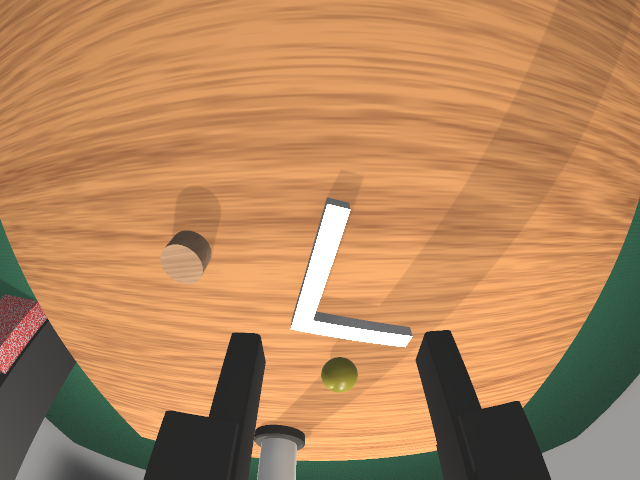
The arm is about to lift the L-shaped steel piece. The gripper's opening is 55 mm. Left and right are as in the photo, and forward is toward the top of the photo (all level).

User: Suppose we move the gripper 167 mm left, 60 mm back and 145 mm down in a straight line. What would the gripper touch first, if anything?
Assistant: The cylinder
